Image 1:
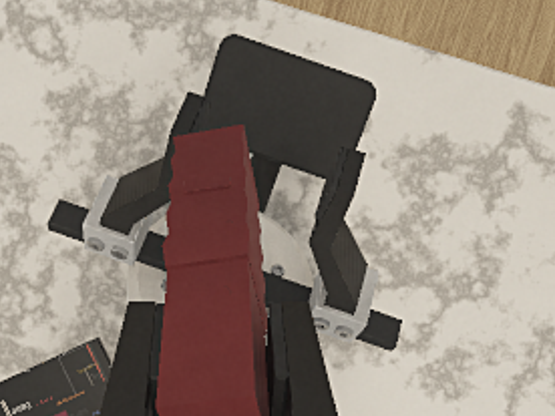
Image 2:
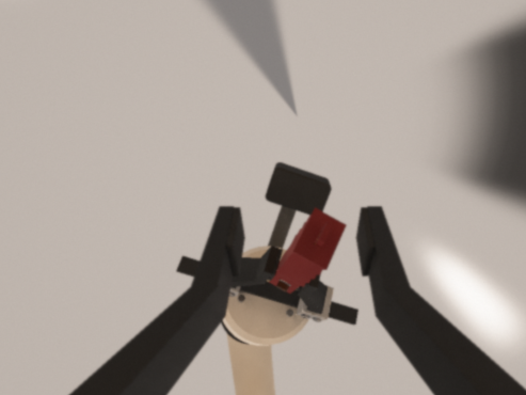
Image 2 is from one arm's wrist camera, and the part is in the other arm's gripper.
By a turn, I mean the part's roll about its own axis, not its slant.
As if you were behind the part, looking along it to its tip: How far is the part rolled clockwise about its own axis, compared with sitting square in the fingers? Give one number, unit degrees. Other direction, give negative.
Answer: -11.4
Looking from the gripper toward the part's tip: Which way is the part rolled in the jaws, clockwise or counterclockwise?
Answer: counterclockwise
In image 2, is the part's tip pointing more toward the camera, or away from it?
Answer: toward
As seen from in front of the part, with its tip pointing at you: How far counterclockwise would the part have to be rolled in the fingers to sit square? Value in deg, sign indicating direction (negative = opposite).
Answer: 11.4
